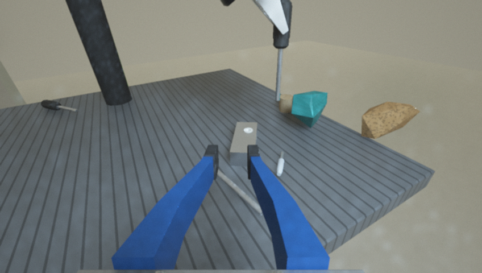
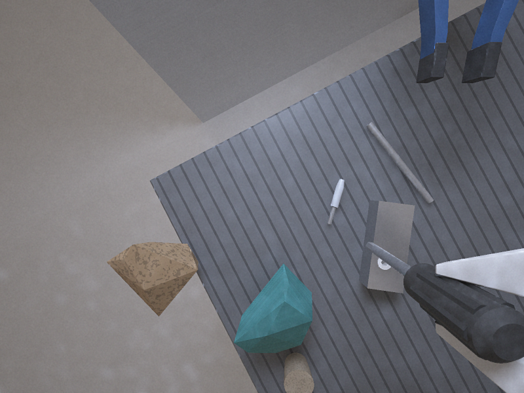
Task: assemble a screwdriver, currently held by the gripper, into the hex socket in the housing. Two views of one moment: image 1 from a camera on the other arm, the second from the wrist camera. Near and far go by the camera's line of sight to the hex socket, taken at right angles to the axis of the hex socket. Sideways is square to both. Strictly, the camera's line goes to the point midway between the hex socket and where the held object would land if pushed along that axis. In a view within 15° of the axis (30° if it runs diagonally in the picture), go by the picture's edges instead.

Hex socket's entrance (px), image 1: (248, 129)
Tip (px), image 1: (277, 100)
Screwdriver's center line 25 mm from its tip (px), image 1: (278, 79)
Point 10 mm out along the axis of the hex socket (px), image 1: (248, 123)
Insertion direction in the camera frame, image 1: [0.03, 0.84, 0.54]
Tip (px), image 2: (369, 245)
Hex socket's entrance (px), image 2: (385, 262)
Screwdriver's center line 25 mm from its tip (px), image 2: (385, 256)
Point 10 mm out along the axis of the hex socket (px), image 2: (390, 265)
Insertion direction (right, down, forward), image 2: [0.04, 0.00, 1.00]
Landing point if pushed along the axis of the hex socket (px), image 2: (345, 233)
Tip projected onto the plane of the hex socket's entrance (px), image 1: (275, 138)
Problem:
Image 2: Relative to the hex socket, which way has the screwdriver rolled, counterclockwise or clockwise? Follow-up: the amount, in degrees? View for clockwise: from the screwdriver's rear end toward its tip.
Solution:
Hard to tell from this view: somewhere between 5° clockwise and 32° counterclockwise. I'd look again from closer, or from another side.
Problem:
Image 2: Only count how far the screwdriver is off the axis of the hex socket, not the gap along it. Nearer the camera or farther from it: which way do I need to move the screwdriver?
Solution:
Farther from it.
